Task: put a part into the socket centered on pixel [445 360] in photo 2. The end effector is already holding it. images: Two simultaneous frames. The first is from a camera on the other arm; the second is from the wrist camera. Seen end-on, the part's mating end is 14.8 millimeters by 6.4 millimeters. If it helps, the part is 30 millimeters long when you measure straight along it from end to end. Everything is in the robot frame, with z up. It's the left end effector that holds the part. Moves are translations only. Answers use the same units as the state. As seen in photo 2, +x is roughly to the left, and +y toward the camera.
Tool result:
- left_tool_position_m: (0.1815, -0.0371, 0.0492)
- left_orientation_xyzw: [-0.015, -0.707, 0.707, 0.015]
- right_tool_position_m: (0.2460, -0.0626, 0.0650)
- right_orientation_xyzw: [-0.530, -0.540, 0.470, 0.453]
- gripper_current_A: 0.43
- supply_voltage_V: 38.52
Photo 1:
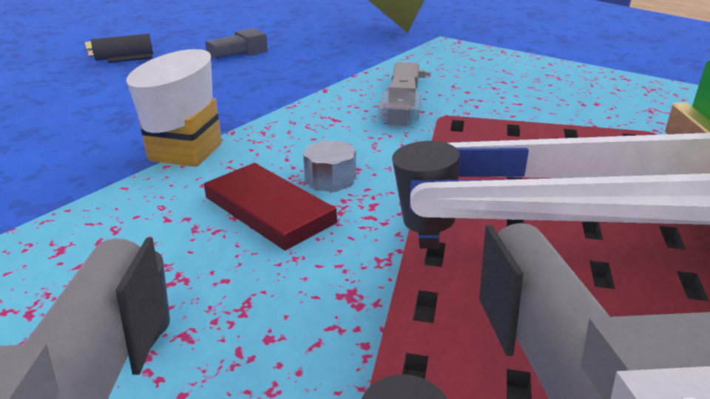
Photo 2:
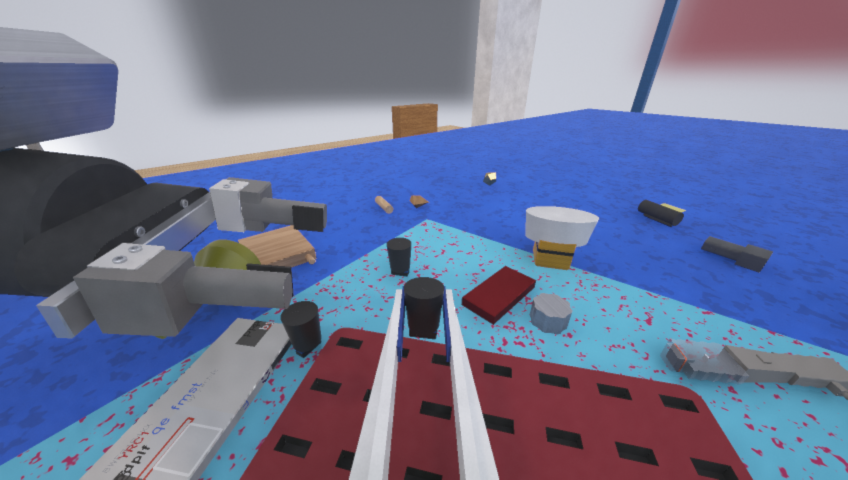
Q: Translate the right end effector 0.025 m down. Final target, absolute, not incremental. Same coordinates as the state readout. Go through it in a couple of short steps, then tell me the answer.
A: Now at (0.2460, -0.0626, 0.0650)
Move by (0.0000, 0.0000, -0.0250)
x: 0.2460 + 0.0000 = 0.2460
y: -0.0626 + 0.0000 = -0.0626
z: 0.0650 - 0.0250 = 0.0400
=> (0.2460, -0.0626, 0.0400)

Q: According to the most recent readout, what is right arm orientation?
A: [-0.530, -0.540, 0.470, 0.453]

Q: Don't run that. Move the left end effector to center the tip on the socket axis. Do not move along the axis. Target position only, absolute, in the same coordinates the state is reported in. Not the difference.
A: (0.1694, -0.0325, 0.0492)
